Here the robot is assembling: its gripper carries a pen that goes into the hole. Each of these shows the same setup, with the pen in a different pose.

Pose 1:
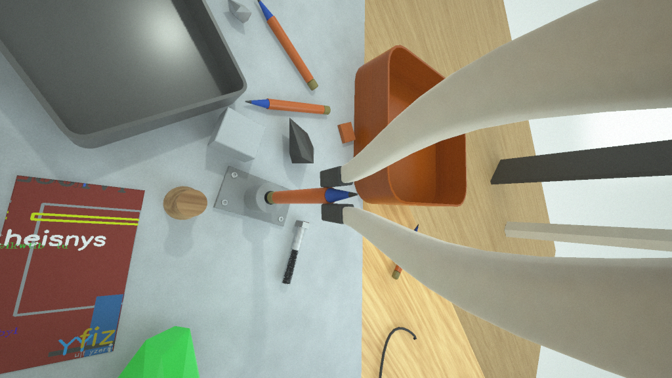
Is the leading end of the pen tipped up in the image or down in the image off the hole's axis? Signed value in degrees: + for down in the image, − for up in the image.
0

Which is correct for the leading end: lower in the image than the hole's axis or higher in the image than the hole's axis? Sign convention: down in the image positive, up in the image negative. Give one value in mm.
0

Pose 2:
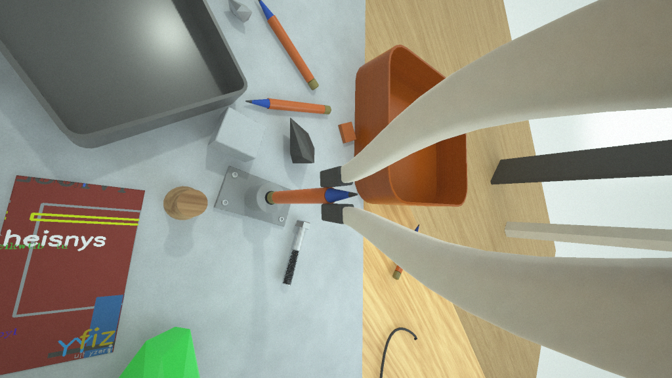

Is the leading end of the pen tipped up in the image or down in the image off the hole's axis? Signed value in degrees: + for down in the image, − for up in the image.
0

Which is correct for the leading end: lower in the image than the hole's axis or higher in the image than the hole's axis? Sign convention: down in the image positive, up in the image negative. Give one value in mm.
0

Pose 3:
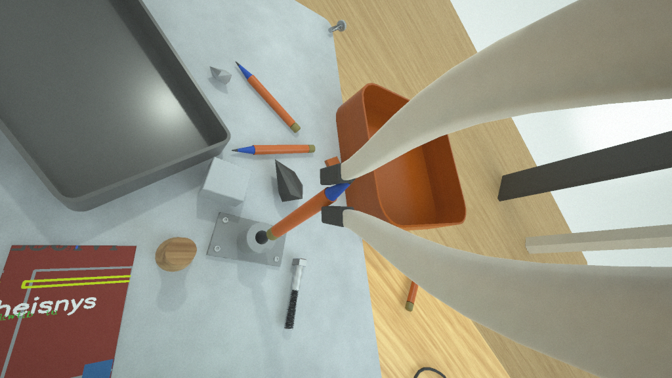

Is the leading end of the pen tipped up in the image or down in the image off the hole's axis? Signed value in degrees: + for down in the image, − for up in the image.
+10

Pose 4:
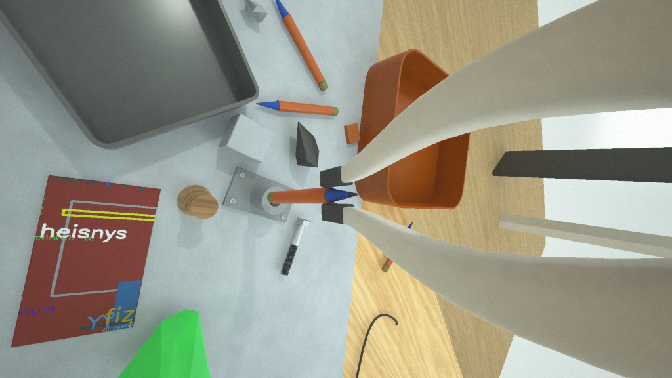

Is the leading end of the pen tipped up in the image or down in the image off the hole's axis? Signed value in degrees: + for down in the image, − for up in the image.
+7

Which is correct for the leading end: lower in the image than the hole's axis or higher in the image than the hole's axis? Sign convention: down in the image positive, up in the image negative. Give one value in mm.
-1

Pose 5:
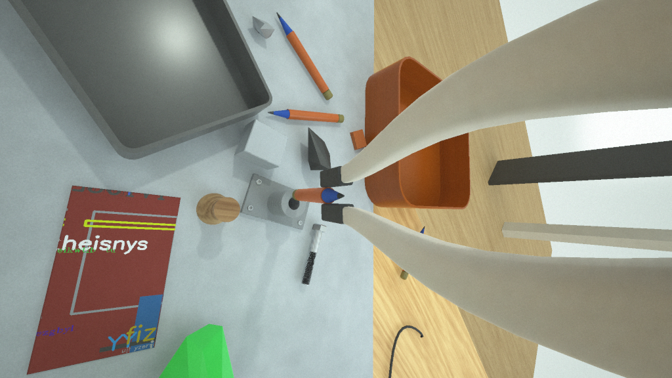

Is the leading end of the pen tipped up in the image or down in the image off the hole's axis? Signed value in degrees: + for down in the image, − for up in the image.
-2

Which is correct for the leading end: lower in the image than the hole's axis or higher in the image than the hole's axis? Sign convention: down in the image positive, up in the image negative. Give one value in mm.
-7

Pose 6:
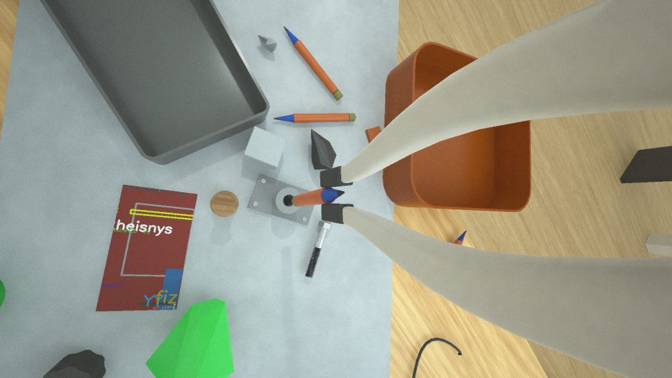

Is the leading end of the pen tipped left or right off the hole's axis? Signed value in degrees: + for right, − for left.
0

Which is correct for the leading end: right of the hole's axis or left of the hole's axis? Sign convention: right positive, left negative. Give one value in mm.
+1

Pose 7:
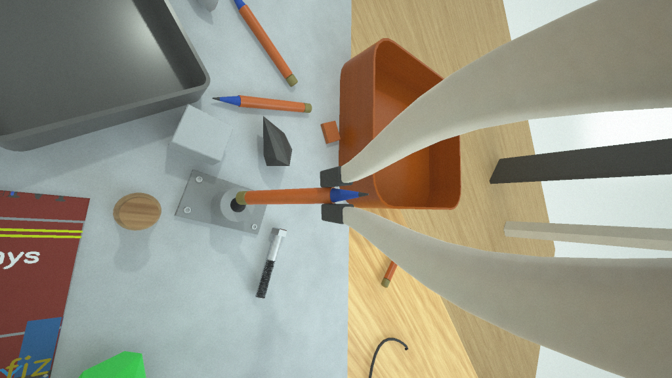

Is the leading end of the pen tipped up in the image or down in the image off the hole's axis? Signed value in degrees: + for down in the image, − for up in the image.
0

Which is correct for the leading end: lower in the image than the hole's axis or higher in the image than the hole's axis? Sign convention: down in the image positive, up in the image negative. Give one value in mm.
-4

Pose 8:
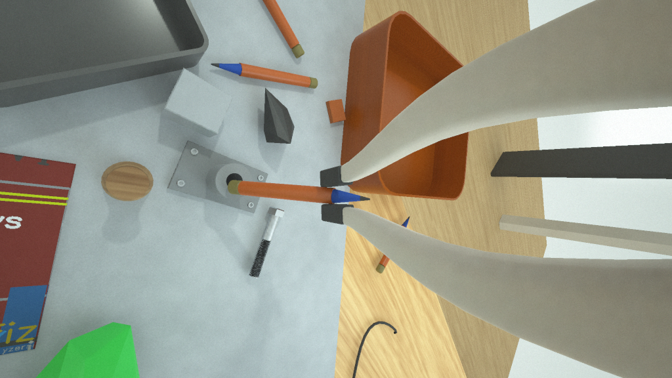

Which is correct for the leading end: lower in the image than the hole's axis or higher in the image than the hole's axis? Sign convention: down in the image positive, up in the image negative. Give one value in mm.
+4
